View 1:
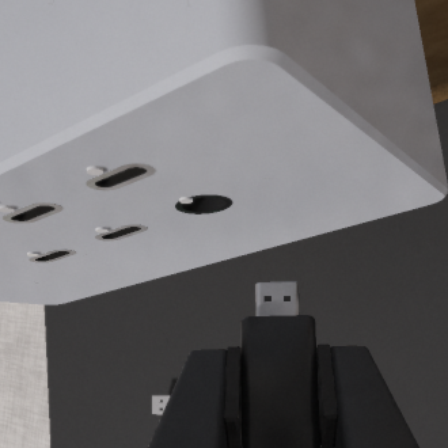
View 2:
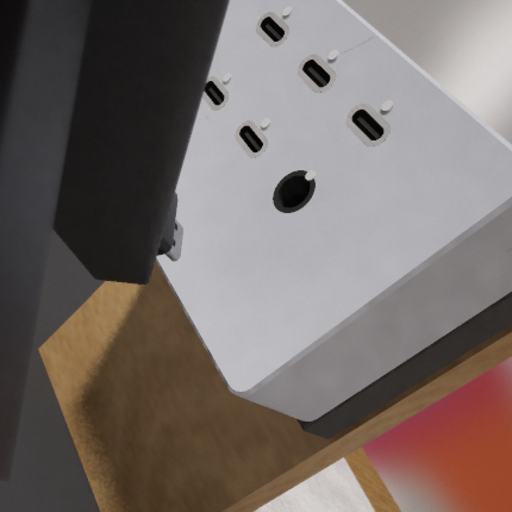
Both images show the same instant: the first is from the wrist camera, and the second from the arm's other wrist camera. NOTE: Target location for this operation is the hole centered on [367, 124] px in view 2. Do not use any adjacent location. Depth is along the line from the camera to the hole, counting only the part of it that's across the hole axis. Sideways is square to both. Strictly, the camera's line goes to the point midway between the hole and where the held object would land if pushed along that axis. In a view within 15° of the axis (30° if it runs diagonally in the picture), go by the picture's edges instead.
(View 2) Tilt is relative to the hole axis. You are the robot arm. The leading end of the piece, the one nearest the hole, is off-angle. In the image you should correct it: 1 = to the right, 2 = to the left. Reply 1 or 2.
1
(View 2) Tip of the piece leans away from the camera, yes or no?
No
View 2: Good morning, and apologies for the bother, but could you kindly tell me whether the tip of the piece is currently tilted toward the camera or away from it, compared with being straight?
Toward
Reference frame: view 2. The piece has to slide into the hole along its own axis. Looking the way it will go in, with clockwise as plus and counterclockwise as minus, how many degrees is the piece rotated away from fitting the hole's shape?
+33°
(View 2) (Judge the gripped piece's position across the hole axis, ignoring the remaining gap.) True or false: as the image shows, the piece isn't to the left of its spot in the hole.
False
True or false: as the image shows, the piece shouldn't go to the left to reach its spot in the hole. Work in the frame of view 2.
True
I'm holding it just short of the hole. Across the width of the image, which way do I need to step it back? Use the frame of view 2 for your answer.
To the right.
